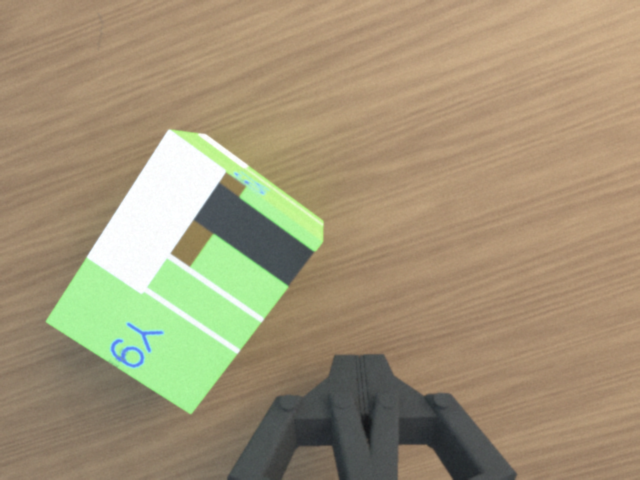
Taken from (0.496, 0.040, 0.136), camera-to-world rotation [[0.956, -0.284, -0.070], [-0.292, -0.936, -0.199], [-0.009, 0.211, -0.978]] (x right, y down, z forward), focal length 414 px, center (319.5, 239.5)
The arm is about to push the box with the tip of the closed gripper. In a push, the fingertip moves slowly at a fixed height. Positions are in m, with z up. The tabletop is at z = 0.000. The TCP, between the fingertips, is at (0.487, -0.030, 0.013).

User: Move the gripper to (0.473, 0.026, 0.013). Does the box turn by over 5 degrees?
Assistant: Yes

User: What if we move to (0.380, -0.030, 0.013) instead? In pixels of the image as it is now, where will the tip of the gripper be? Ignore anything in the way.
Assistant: (59, 449)

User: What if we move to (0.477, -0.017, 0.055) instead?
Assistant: (317, 427)
